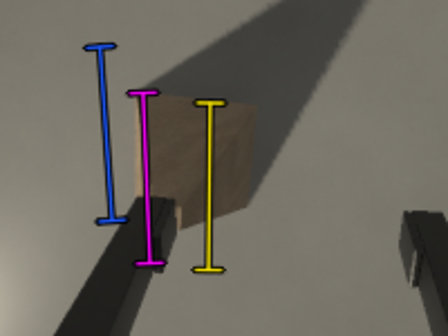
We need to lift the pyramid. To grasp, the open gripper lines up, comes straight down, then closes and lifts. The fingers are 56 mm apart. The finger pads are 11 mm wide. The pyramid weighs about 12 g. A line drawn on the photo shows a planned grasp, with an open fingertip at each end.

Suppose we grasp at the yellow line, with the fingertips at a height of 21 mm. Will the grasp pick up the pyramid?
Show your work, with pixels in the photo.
Open fingertips: (208, 270) and (210, 103)
Way in: clear.
The fingers overlap it by 13 mm from their tips.
Width at the pads: 18 mm
Once gripped, the pads press on it about 25° from head-on.
Weight: about 12 g
Center of mass: (186, 168), 6 mm horizontally from the middle of where it's gripped
The pads can hold that.
Answer: Yes
